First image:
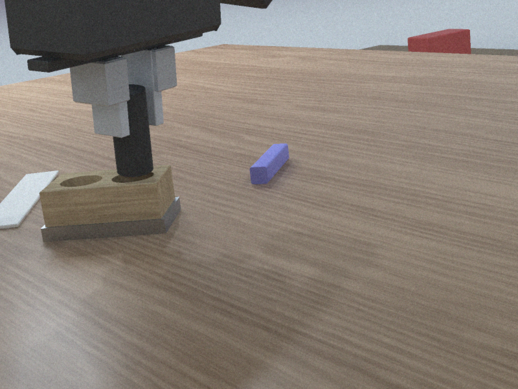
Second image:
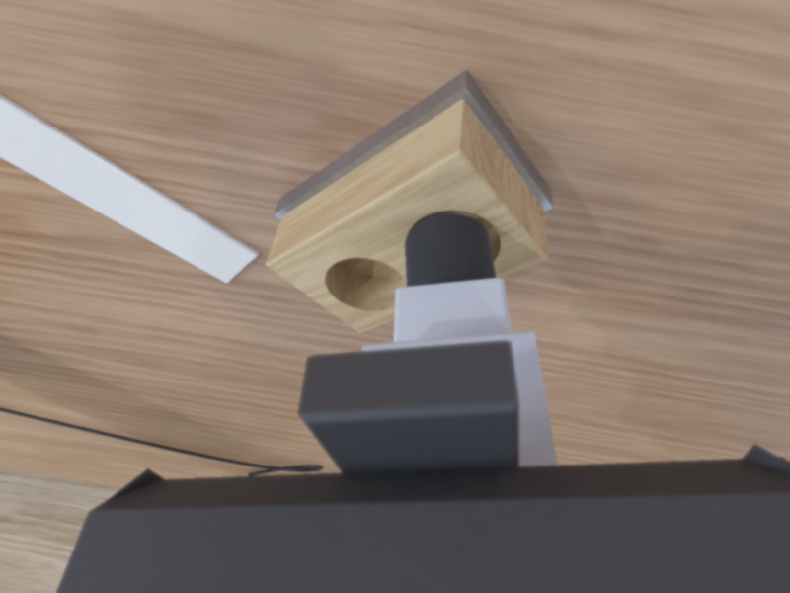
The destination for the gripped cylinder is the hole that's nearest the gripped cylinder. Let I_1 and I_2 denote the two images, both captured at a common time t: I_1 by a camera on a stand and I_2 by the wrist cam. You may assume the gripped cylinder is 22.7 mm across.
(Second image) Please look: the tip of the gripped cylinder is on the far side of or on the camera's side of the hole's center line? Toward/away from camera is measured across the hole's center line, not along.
camera's side
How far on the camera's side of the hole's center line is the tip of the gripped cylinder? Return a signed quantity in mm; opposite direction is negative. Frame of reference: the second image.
3.9
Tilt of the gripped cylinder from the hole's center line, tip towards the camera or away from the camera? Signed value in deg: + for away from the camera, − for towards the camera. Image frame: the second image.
-3
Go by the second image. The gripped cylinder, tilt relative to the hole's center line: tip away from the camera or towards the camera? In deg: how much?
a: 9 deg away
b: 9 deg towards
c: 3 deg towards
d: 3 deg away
c
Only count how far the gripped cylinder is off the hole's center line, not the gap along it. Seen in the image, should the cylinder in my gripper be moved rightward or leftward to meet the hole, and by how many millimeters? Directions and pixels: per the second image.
Rightward, 1.7 mm
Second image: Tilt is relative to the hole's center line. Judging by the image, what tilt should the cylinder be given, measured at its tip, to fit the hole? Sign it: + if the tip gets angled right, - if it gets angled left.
8°
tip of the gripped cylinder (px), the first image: (135, 169)
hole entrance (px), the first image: (132, 176)
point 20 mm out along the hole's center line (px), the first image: (128, 145)
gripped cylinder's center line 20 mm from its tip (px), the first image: (131, 139)
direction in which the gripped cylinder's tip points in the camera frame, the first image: [0.05, 0.91, 0.40]
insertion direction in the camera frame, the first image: [0.11, 0.96, 0.27]
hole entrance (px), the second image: (452, 245)
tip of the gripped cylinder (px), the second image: (446, 243)
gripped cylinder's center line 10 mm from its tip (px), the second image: (450, 273)
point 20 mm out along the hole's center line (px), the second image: (449, 302)
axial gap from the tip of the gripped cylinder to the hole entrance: 3.2 mm
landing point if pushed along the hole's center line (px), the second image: (447, 235)
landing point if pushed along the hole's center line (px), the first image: (136, 174)
